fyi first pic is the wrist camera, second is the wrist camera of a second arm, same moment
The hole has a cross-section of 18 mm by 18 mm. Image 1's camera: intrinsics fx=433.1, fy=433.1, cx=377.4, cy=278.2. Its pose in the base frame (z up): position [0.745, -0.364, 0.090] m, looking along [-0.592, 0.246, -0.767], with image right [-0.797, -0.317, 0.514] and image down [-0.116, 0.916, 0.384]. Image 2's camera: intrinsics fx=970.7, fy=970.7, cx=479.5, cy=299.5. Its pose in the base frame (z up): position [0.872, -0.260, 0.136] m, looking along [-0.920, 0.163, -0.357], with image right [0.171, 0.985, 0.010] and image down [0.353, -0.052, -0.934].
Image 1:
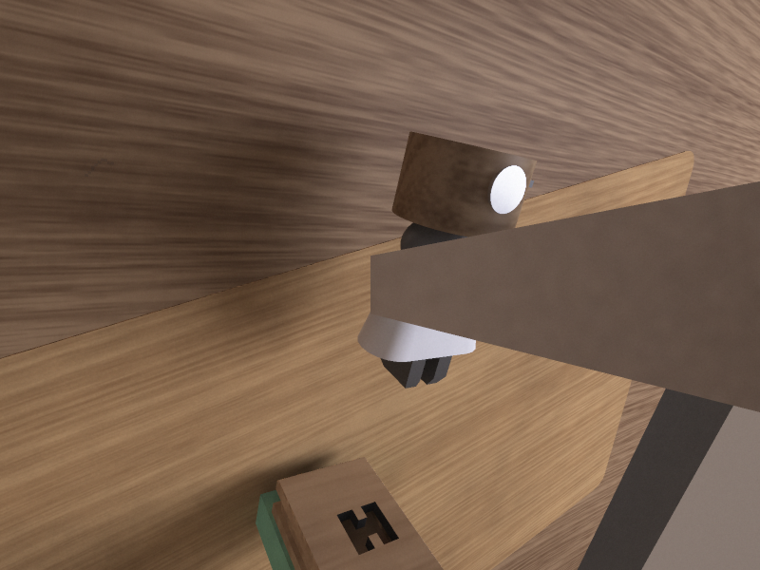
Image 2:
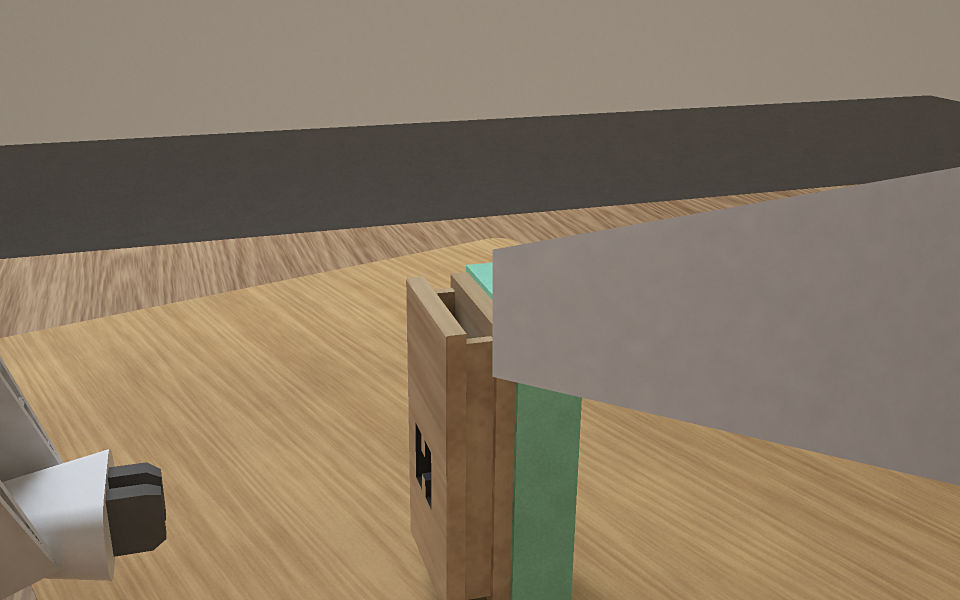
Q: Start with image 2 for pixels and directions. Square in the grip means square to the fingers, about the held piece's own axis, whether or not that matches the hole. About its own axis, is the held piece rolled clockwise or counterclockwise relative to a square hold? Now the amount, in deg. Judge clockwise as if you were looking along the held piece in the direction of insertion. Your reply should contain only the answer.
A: 0°
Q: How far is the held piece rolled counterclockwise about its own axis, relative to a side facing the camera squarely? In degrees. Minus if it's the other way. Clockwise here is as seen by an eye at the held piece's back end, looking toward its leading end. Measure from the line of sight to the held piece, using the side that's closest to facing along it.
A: -31
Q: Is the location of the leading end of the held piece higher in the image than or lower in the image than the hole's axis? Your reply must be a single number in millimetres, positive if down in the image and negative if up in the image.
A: 0.0
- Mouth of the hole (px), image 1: [367, 526]
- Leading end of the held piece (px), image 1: [409, 374]
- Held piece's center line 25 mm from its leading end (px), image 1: [428, 306]
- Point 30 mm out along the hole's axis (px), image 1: [384, 465]
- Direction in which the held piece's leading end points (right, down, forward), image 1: [-0.21, 0.92, 0.32]
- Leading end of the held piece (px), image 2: [163, 503]
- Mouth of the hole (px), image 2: [423, 465]
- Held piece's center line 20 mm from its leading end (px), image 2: [80, 515]
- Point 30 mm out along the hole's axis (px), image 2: [314, 481]
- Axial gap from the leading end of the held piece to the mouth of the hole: 68.5 mm
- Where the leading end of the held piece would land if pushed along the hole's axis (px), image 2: [423, 465]
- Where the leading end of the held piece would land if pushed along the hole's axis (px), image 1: [367, 526]
